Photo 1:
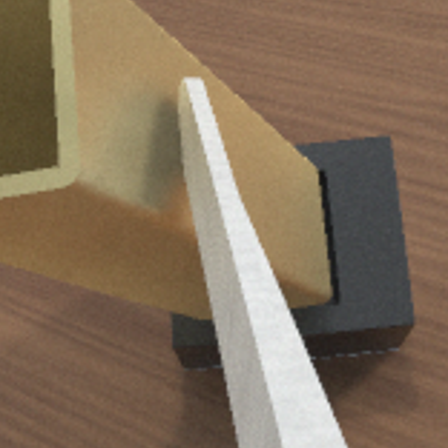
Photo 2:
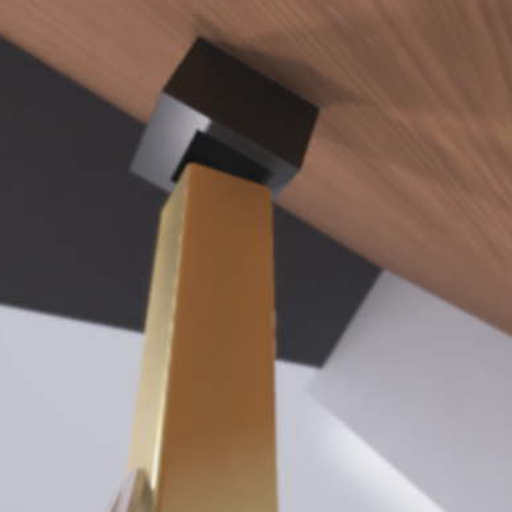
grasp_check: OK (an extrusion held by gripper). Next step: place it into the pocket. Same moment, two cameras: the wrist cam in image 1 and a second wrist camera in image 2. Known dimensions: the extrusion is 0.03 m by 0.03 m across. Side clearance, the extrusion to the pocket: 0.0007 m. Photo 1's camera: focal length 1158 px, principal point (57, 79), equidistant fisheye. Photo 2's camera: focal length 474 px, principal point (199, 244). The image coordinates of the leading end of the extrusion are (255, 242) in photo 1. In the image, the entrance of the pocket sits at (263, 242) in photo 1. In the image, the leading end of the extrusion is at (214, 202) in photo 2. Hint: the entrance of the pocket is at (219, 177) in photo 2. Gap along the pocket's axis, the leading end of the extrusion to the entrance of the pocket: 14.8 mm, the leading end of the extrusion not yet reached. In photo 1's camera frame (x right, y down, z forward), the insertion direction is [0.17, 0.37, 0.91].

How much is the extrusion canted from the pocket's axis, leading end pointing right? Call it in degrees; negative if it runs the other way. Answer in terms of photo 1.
15
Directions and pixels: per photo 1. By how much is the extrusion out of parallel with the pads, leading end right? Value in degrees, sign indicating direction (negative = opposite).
26
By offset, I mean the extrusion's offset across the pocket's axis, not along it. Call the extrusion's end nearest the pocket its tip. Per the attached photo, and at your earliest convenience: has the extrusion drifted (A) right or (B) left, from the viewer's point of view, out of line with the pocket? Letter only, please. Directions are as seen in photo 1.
B
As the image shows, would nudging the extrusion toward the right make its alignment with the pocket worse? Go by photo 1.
No
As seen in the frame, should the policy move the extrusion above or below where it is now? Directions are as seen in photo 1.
Above
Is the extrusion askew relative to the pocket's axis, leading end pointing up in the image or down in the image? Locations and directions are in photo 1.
Up
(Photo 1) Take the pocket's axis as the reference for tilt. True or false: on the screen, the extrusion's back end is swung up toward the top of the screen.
False
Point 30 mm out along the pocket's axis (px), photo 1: (262, 206)
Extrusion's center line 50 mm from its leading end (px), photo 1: (175, 199)
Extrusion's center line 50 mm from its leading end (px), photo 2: (206, 335)
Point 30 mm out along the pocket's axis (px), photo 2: (191, 236)
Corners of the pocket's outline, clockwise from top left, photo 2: (197, 128), (275, 173), (238, 218), (169, 180)
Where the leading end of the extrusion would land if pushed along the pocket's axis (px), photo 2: (227, 174)
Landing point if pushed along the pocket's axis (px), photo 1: (256, 258)
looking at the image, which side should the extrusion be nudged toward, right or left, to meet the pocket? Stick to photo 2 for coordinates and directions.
left
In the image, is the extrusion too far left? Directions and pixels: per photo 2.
No
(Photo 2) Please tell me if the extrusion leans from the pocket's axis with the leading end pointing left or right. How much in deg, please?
Left, 16°
